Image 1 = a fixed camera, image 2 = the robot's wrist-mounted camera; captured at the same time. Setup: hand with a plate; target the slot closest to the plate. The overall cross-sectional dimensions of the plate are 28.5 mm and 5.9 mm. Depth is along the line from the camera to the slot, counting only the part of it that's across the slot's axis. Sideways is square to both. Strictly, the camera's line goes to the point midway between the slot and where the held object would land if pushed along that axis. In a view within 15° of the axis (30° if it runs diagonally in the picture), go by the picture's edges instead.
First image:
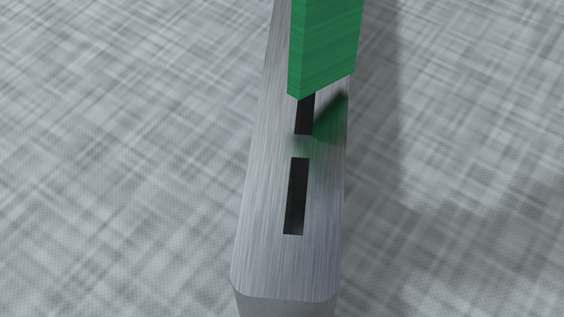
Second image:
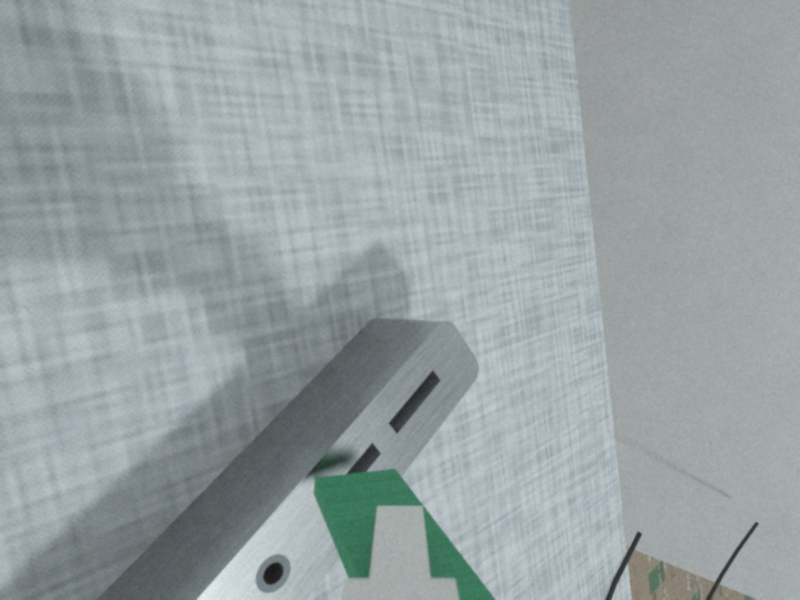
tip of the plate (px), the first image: (321, 82)
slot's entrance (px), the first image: (306, 102)
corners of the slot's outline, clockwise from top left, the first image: (300, 72), (317, 73), (311, 135), (293, 134)
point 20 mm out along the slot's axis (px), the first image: (306, 64)
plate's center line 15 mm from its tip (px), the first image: (325, 43)
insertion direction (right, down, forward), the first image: [0.02, 0.56, 0.83]
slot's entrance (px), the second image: (351, 478)
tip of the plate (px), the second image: (355, 480)
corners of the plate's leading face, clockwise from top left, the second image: (314, 477), (395, 468), (393, 484), (313, 494)
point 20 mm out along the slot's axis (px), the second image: (383, 496)
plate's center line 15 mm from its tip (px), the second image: (369, 504)
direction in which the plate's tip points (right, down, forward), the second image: [-0.37, -0.17, 0.91]
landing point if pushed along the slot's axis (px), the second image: (340, 472)
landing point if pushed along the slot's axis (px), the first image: (320, 100)
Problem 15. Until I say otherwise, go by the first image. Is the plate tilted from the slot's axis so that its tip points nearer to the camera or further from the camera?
nearer
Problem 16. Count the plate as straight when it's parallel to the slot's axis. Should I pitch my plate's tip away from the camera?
Yes.
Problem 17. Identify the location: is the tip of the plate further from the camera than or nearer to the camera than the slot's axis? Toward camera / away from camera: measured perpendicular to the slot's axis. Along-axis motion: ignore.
further
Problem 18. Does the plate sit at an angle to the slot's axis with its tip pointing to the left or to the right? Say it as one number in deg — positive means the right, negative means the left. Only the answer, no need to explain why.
-2.4
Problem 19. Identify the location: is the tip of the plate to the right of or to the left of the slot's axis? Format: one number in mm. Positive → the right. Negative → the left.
5.2
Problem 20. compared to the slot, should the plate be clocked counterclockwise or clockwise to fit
counterclockwise
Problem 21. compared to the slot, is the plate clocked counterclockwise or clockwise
clockwise
